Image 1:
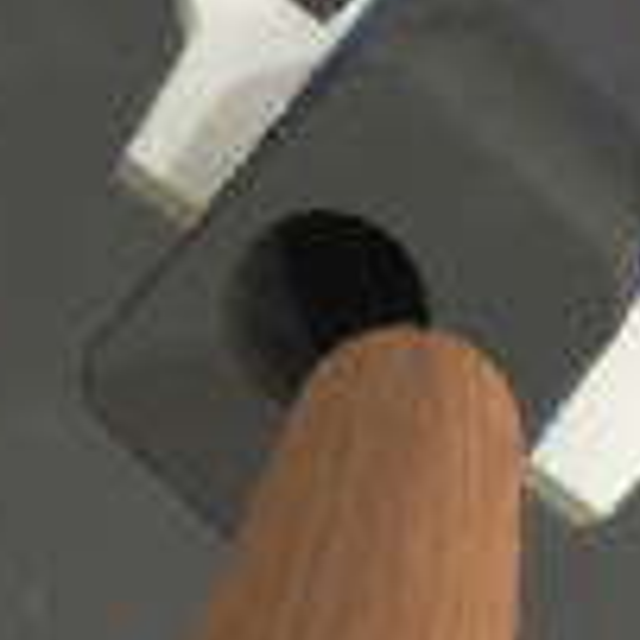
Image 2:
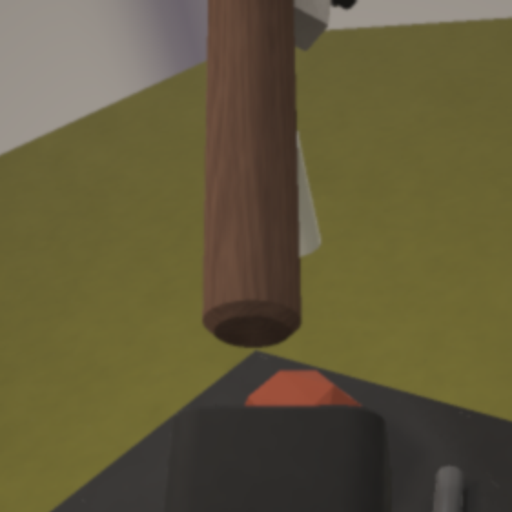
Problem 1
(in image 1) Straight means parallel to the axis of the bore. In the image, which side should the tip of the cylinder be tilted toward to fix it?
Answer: Right
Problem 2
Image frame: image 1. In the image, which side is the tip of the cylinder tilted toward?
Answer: Left
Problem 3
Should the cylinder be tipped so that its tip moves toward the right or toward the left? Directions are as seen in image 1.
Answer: Its tip should move toward the right.
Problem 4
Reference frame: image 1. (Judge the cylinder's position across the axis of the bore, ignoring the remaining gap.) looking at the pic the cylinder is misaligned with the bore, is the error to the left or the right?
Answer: to the right
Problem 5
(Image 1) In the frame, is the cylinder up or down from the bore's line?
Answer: It's down from the line in the frame.
